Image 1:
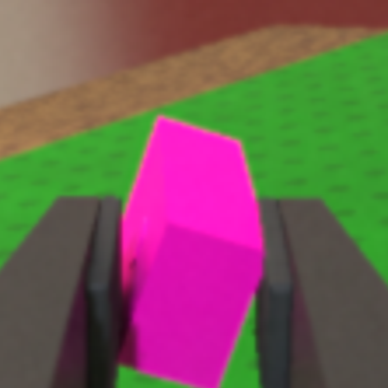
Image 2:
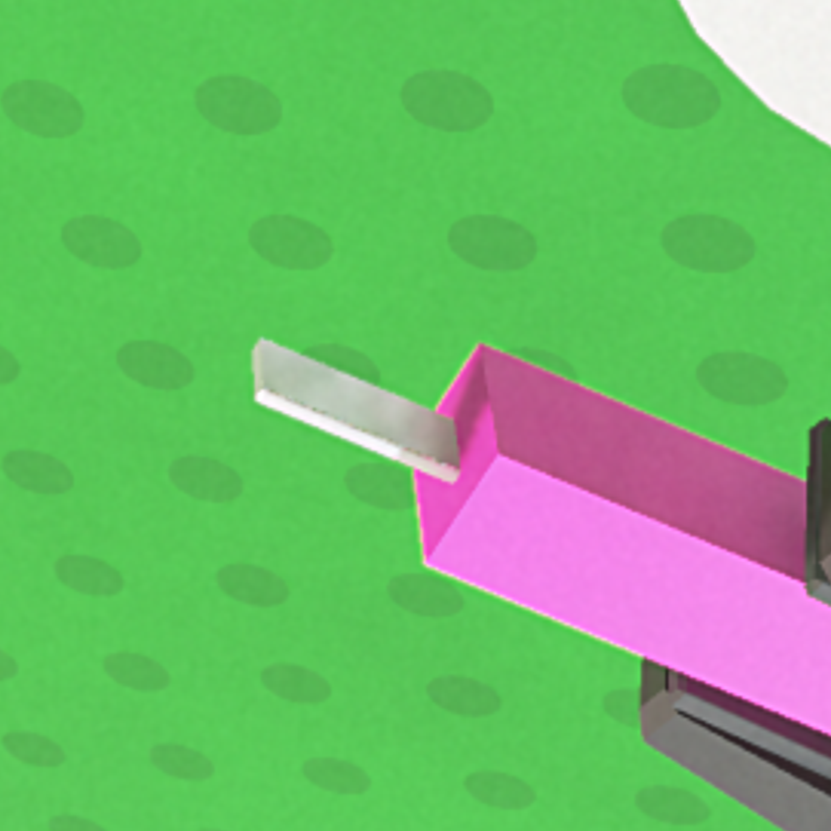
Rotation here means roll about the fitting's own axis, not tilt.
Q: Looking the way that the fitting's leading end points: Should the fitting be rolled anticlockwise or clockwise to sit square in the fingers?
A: Anticlockwise
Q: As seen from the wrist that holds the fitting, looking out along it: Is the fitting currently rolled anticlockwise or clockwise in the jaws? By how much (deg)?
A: Clockwise, 18.4°
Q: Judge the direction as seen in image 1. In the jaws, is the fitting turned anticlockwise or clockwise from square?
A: Clockwise
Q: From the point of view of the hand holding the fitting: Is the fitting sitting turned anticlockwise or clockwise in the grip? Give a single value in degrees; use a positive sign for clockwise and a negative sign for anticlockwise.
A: 18.4
